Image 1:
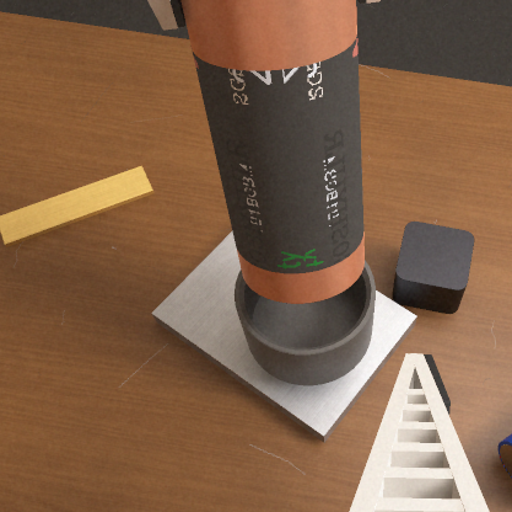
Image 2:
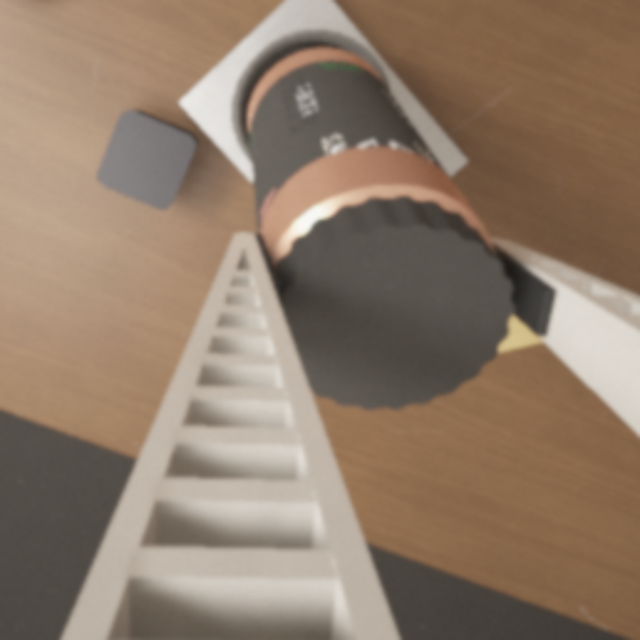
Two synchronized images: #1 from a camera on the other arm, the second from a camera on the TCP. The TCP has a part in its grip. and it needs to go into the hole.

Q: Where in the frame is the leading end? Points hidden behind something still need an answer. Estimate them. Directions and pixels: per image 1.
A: (303, 266)

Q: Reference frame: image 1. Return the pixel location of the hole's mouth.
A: (305, 290)

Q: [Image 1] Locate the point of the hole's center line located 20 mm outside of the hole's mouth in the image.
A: (302, 264)

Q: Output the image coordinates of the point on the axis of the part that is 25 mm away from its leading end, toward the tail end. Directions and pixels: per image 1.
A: (297, 213)

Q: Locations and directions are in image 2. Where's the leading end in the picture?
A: (317, 116)

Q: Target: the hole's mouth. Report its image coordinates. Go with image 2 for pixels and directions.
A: (312, 112)

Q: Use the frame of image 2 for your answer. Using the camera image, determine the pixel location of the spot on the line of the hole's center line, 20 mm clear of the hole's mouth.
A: (320, 112)

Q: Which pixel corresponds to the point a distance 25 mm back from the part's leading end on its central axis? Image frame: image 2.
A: (326, 143)

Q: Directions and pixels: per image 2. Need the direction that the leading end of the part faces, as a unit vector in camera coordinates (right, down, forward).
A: [0.04, -0.53, 0.85]

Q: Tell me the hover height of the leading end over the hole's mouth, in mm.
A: 16.7

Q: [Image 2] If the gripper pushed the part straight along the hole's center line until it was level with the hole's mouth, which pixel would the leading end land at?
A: (310, 116)

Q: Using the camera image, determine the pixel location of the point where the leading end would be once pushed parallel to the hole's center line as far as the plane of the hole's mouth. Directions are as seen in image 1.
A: (306, 287)

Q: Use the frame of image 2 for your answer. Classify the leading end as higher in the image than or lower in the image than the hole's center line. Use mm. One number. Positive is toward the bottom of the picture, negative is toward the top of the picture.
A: 1.4

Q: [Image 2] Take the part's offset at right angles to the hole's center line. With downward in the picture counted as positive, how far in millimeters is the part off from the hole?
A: +1.4 mm

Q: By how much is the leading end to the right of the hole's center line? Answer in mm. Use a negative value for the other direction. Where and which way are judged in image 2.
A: -0.6

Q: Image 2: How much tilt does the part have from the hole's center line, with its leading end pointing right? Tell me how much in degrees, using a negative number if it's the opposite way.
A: 0

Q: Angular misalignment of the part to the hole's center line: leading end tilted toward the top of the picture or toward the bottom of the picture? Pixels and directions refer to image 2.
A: up

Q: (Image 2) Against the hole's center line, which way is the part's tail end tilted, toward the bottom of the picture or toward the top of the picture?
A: down

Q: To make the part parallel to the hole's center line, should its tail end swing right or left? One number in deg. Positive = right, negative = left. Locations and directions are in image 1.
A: 1

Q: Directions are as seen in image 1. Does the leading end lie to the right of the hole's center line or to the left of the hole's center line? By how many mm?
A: 0.5 mm right
